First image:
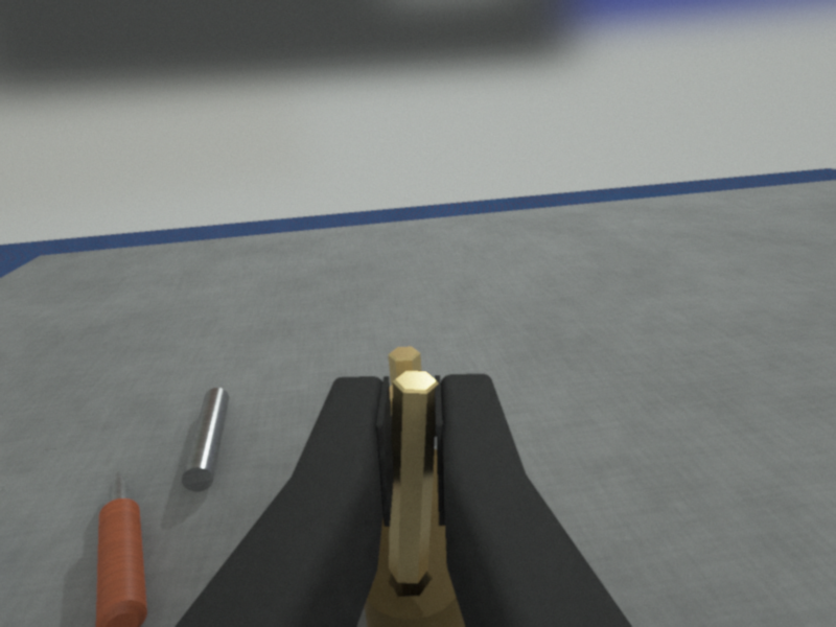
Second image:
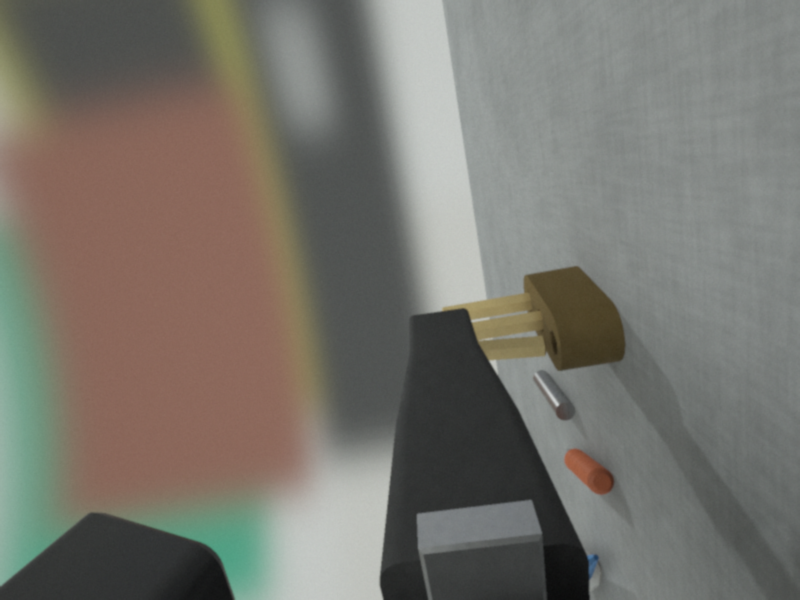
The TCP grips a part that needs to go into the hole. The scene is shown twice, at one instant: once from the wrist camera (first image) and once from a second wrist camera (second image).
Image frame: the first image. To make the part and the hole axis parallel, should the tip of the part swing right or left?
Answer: Right
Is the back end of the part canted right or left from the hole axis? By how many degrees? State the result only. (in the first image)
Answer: 5.6° right
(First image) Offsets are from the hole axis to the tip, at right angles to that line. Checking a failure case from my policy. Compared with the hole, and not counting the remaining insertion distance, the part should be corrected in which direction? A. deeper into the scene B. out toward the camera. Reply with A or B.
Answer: A
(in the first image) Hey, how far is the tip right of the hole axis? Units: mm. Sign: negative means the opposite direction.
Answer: -0.1
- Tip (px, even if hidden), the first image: (408, 570)
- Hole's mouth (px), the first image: (409, 579)
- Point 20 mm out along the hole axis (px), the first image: (403, 509)
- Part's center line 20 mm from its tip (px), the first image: (411, 498)
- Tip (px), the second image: (543, 346)
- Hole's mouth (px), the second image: (553, 342)
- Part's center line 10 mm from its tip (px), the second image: (515, 348)
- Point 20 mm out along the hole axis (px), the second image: (498, 351)
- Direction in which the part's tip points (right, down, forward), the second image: [1.00, -0.08, -0.03]
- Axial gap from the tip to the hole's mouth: 3.9 mm
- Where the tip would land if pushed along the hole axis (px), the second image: (554, 344)
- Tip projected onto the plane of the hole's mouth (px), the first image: (409, 583)
